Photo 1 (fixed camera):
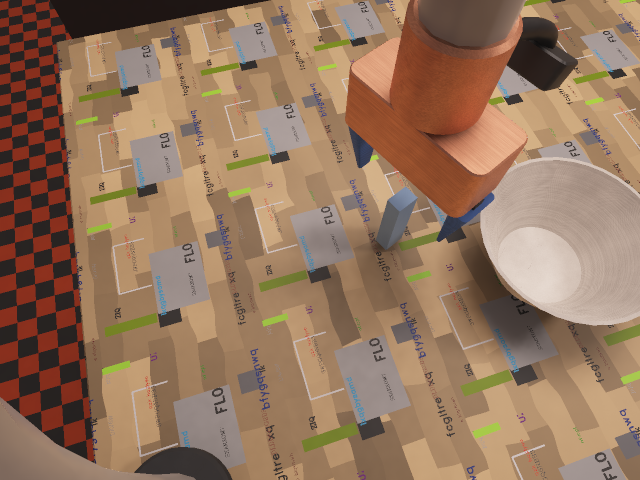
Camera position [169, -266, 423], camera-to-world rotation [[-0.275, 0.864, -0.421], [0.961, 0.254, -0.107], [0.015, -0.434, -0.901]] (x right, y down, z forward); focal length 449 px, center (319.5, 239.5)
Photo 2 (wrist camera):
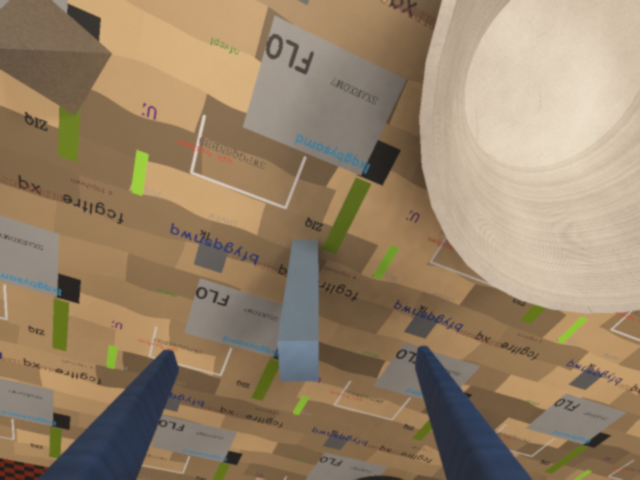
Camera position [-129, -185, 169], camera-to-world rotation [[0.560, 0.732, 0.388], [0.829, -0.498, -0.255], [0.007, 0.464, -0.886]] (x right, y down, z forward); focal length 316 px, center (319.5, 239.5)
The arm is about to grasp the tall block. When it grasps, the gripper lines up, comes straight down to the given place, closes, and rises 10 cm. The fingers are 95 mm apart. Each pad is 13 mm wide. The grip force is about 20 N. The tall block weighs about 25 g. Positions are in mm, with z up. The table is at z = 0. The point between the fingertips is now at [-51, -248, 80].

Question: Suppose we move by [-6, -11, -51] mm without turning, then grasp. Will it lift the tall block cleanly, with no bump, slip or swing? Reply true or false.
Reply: true

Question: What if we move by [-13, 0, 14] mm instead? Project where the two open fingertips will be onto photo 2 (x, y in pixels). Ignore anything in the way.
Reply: [130, 371] and [410, 367]

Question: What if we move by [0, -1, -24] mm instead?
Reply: [195, 318] and [400, 315]
